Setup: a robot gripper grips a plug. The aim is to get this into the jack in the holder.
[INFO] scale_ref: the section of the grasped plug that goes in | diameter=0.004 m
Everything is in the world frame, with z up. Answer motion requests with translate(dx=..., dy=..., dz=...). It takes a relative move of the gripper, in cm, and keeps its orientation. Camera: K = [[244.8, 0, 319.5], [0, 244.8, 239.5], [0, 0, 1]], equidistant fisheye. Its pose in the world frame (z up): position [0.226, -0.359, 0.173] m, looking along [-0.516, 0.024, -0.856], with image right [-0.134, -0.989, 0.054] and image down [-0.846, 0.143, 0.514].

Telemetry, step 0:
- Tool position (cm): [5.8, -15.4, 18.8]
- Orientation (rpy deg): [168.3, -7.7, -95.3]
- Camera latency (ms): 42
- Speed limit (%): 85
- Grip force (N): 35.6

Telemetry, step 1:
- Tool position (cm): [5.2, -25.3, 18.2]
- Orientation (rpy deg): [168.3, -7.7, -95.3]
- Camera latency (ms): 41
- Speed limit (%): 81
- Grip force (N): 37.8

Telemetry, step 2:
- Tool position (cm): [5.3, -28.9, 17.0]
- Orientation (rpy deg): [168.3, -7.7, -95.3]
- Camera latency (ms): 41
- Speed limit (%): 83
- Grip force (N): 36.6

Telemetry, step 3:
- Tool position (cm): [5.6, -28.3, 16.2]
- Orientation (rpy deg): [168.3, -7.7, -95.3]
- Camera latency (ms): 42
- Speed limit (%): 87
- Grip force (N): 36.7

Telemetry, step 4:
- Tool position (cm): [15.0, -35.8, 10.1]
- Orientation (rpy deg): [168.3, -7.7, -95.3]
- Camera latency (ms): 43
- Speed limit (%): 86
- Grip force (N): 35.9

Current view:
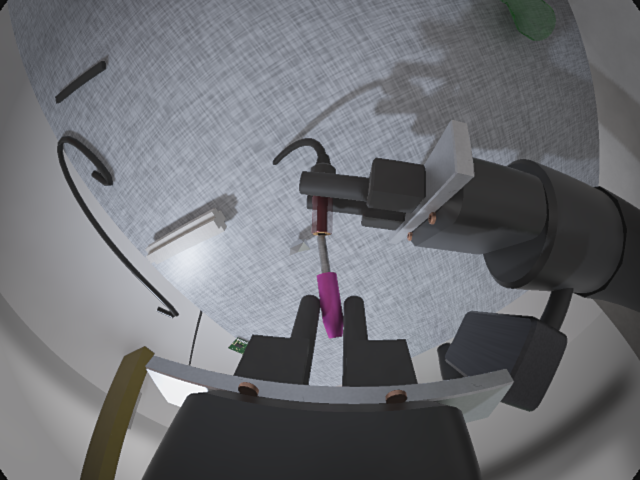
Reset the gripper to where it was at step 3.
translate(dx=-9.4, dy=7.5, dz=6.1)
